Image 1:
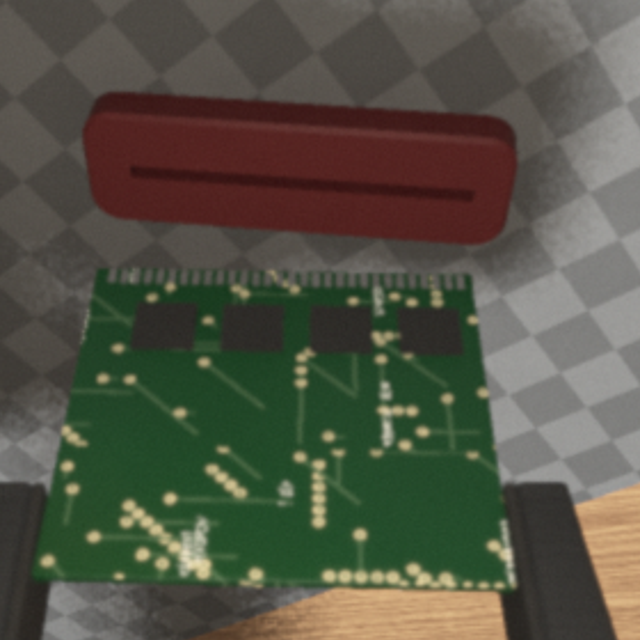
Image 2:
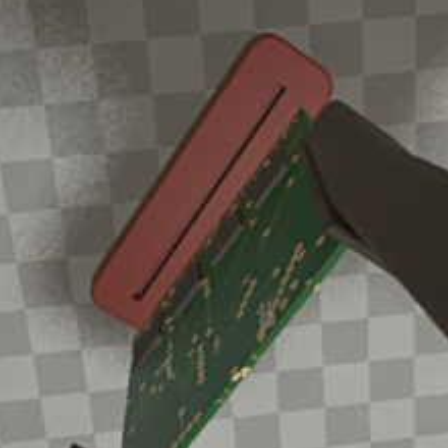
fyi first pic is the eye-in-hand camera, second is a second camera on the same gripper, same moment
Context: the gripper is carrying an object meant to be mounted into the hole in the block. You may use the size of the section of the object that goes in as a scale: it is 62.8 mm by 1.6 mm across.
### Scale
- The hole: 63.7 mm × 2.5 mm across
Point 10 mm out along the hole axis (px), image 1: [294, 216]
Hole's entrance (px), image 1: [300, 183]
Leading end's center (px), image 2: [215, 229]
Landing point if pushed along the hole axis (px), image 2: [207, 197]
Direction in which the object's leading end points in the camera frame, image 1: [0.03, -0.77, 0.63]
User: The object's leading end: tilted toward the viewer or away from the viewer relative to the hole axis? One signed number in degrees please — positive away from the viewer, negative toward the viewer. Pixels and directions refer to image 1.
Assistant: +1
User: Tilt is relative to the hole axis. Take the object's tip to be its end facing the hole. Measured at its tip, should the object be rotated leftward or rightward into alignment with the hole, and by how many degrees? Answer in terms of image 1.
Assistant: Rightward, 5°
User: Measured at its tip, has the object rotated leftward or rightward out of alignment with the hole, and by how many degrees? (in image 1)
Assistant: Leftward, 5°
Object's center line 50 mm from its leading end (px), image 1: [275, 504]
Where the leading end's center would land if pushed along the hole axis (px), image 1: [300, 182]
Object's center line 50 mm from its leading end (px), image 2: [226, 343]
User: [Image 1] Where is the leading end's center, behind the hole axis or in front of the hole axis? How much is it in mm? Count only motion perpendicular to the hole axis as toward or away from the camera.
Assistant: In front, 0.3 mm
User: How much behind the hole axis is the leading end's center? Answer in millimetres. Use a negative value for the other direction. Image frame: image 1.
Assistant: -0.3
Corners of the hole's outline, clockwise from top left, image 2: [277, 83], [286, 89], [140, 302], [131, 297]
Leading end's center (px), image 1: [283, 274]
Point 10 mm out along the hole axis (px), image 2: [209, 208]
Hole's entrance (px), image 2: [206, 197]
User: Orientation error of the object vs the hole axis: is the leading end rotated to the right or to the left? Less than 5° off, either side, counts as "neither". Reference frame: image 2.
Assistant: neither
